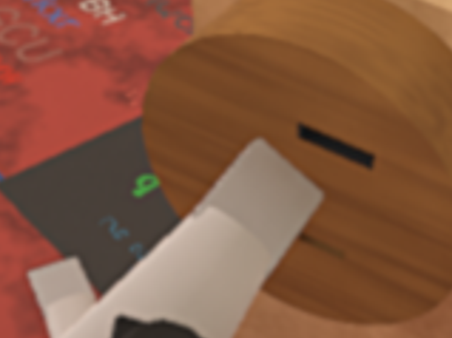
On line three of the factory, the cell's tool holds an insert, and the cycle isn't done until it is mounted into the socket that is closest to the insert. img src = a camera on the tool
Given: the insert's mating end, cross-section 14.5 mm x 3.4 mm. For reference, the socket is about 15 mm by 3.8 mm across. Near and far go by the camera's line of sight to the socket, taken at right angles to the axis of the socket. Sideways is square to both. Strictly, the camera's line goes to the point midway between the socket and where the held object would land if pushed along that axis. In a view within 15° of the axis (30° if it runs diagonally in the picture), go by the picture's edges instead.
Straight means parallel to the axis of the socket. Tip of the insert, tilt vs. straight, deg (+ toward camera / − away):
7°
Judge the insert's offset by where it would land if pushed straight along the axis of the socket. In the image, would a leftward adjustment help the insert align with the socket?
No
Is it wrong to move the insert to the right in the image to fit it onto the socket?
No
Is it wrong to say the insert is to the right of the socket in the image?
Yes
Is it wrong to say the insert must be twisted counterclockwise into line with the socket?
No
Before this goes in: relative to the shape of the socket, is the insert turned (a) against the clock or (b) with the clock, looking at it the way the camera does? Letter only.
b
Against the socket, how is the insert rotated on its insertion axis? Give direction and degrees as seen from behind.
Clockwise 30°
